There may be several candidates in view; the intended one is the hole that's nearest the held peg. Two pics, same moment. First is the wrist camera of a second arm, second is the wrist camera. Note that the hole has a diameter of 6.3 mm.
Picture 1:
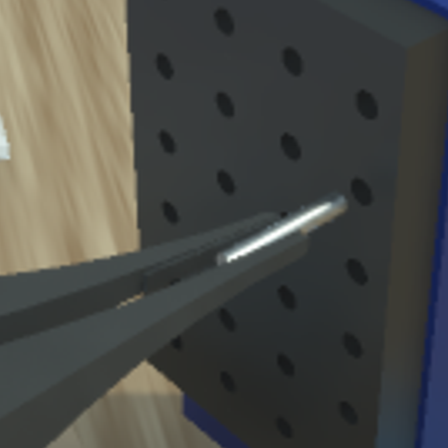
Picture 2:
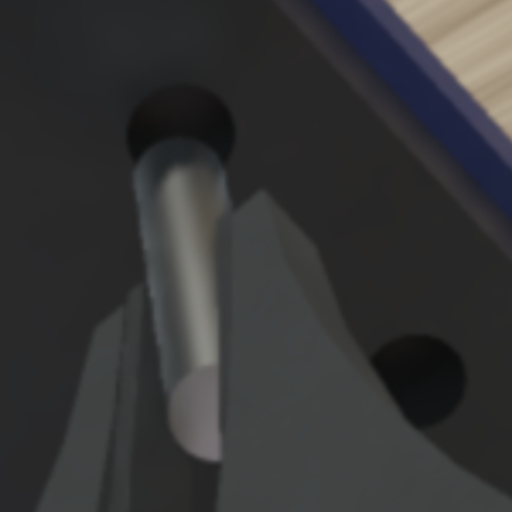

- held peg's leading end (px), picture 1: (338, 202)
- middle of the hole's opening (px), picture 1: (361, 192)
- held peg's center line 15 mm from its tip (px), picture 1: (282, 233)
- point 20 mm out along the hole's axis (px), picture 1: (288, 232)
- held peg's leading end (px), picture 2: (179, 179)
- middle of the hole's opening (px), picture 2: (181, 135)
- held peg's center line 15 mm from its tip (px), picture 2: (198, 285)
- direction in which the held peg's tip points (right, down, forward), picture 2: [-0.07, -0.32, 0.95]
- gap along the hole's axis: 6 mm
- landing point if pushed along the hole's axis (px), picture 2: (172, 142)
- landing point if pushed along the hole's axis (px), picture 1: (359, 190)
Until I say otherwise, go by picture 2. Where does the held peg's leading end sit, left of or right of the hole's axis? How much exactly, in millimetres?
1 mm left
